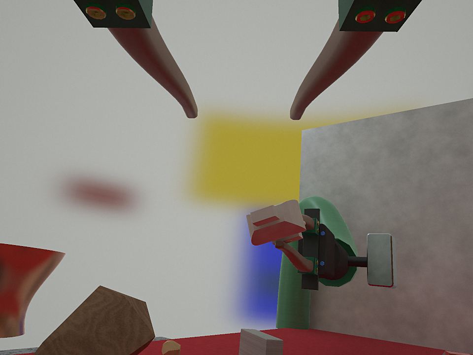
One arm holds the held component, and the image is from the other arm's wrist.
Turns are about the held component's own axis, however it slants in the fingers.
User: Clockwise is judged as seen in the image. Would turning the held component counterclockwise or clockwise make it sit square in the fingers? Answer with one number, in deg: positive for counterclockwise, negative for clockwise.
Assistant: -18
